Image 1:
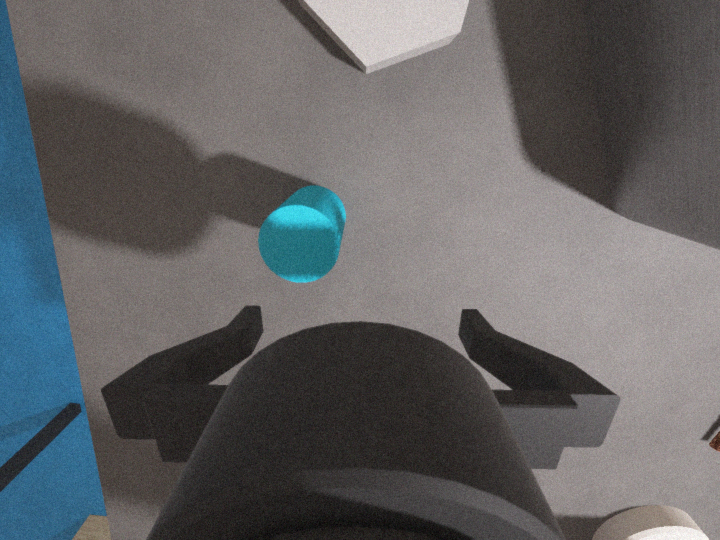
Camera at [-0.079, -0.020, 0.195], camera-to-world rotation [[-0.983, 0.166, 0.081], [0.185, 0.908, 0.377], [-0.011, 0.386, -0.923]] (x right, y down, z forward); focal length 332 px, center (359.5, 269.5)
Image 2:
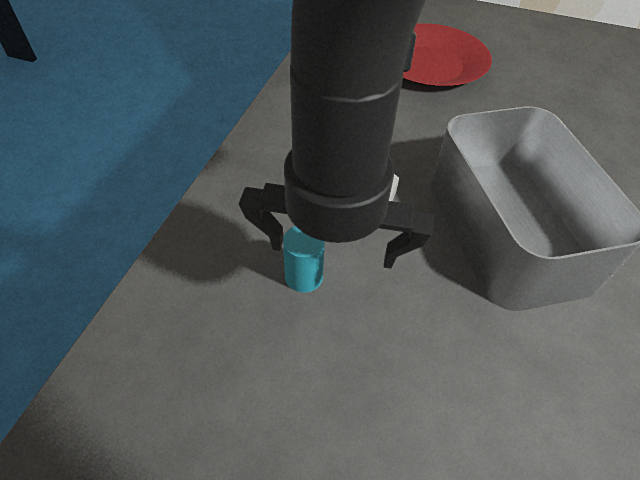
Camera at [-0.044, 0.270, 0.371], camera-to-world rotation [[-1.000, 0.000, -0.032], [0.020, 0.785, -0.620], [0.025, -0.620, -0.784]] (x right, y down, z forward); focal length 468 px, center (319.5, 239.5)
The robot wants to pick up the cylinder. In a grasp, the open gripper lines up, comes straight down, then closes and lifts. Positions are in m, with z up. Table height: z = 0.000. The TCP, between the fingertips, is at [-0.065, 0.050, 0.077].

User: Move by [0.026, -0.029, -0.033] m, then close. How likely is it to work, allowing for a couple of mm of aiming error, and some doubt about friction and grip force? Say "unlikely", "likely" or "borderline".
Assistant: likely
